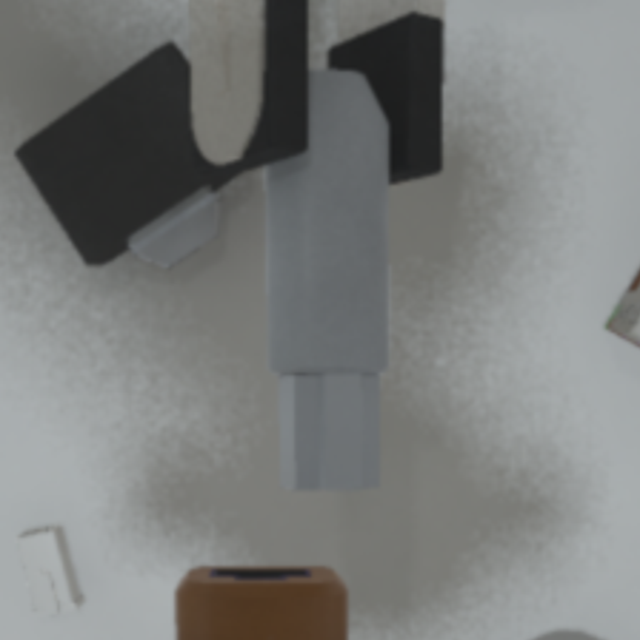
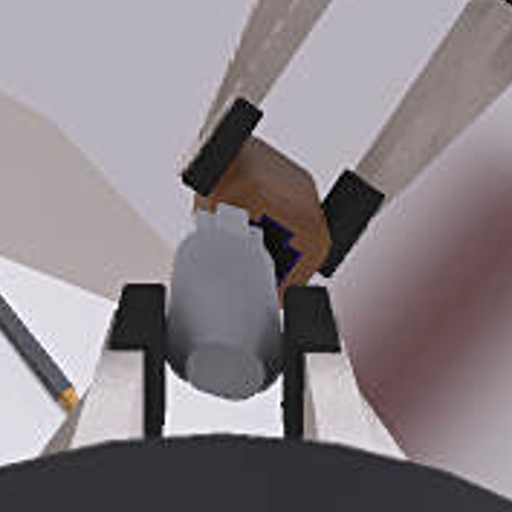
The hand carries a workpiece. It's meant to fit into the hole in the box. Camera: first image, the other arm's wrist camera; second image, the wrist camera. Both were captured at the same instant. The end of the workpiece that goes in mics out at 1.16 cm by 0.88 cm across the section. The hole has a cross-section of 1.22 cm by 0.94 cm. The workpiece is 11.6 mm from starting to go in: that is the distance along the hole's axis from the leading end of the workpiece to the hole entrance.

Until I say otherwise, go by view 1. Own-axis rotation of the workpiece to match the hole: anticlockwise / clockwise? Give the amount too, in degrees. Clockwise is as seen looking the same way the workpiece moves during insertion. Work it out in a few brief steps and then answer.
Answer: Across its leading end, its midline runs from [287, 489] to [371, 486]
Matched to the hole, that would run from [285, 488] to [373, 487]
So it's rolled about 16° anticlockwise
So: Clockwise, 16°
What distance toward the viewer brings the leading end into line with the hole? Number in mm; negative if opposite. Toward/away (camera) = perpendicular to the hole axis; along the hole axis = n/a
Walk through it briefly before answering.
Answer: View 1: leading end at [329, 488], hole at [260, 573]
View 2: leading end at [223, 235], hole at [258, 252]
Let g be the gap along the axis, d the offset away from view 1's camera, and s the offset to the right in view 1
s ≈ 9.2 mm
In view 1 it looks 11.2 mm out along the axis: 0.99 g + 0.14 d = 11.2
In view 2 it looks -3.1 mm out along the axis: 0.33 g + 0.72 d - 0.61 s = -3.1
Solving: g = 11.6 mm, d = -1.8 mm
So: -1.8
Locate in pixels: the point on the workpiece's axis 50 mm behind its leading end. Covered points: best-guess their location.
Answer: [326, 97]
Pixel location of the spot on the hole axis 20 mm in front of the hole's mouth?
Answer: [260, 423]
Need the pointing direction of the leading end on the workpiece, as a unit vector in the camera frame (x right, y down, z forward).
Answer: [0.01, 1.00, 0.09]
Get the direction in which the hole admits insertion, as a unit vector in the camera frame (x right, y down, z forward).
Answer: [0.00, 1.00, 0.09]
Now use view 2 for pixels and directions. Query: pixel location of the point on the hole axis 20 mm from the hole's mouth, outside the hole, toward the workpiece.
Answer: [261, 292]
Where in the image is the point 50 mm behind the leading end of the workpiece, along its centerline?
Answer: [225, 363]
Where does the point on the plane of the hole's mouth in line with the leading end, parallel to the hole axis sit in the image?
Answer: [223, 215]
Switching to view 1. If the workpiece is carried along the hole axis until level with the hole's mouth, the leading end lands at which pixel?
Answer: [329, 575]
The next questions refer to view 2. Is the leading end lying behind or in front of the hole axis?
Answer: In front
